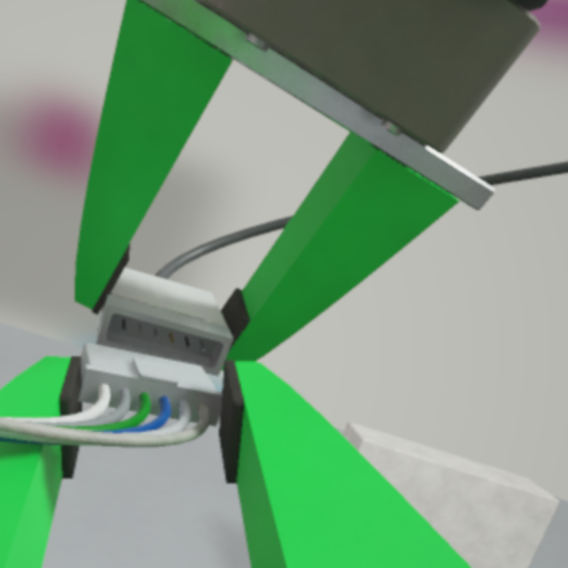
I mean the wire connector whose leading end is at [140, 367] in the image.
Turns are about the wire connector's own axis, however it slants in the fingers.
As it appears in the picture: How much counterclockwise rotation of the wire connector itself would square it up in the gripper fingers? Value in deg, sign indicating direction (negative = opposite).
14
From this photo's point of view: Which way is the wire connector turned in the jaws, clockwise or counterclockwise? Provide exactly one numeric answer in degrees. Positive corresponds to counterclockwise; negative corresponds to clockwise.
-14
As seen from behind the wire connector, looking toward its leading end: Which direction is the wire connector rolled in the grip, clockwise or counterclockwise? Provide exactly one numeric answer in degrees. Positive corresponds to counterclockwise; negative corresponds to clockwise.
-14
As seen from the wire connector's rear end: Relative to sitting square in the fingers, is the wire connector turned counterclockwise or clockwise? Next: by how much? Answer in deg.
clockwise, 14°
